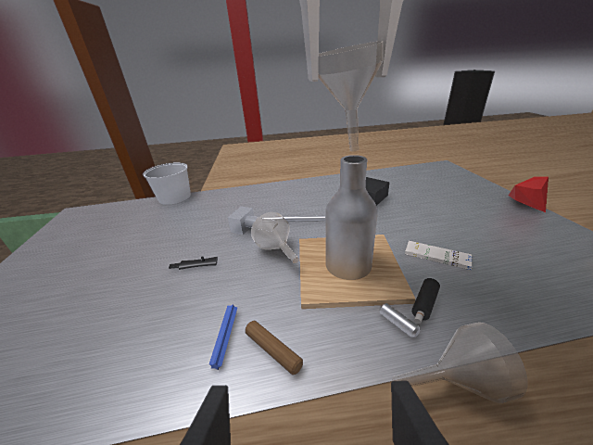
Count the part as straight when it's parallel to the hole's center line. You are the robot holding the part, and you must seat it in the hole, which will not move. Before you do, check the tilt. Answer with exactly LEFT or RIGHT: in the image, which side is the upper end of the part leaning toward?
LEFT
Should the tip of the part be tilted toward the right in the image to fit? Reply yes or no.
no
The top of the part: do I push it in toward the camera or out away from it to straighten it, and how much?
Out away from the camera, 4 degrees
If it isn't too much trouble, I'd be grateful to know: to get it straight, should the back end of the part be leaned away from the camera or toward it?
Away
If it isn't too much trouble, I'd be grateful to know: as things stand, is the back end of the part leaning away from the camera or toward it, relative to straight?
Toward
